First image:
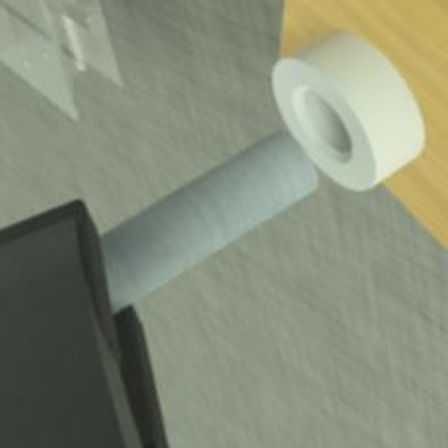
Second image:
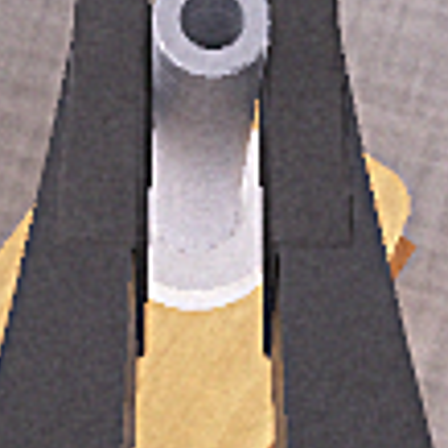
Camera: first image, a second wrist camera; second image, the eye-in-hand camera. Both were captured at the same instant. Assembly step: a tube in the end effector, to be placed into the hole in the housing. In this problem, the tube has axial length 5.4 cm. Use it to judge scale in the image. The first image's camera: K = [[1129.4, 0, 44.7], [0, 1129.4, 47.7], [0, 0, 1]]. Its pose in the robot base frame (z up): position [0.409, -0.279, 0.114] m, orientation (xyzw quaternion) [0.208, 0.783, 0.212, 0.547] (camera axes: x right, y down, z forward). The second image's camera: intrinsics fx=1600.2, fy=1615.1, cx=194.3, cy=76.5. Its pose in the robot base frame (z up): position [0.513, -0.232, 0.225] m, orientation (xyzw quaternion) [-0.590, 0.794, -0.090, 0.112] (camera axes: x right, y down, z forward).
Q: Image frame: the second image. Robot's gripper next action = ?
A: Move the tube 4 mm further from the camera. Then guide it straight in.
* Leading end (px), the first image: (294, 159)
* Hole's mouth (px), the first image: (322, 125)
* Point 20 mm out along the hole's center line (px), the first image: (213, 195)
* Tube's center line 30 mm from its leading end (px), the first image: (120, 266)
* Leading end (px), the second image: (193, 208)
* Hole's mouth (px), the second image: (195, 198)
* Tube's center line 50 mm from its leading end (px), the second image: (210, 35)
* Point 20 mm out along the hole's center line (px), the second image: (194, 143)
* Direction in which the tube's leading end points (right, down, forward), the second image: [-0.03, 0.37, 0.93]
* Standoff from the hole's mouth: 8 mm
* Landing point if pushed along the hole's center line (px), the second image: (193, 227)
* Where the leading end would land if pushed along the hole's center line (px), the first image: (337, 132)

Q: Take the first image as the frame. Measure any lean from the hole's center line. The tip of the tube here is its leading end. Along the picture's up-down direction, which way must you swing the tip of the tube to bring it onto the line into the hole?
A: Upward

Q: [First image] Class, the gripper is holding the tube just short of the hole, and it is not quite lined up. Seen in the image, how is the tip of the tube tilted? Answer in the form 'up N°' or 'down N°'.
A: down 2°

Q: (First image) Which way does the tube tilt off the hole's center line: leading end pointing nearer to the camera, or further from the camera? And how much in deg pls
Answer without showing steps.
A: Further, 1°
